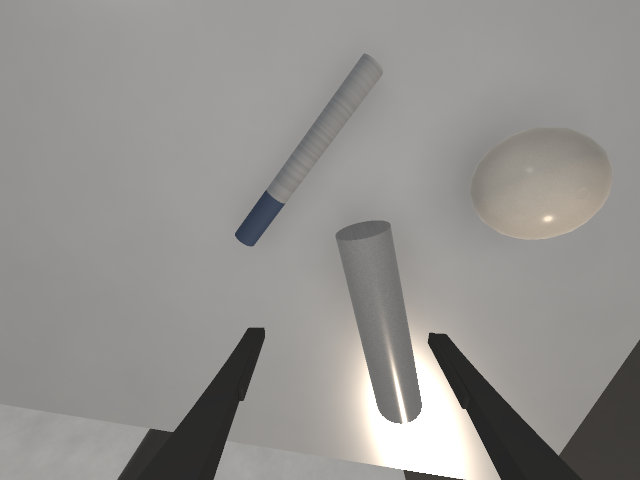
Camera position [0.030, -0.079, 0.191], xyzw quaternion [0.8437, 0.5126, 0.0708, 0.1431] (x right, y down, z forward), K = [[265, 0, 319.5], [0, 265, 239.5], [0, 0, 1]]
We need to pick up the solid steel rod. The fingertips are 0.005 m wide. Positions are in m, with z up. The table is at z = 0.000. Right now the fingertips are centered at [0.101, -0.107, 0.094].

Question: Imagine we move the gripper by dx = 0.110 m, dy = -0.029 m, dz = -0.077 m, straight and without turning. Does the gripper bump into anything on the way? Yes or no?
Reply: Yes
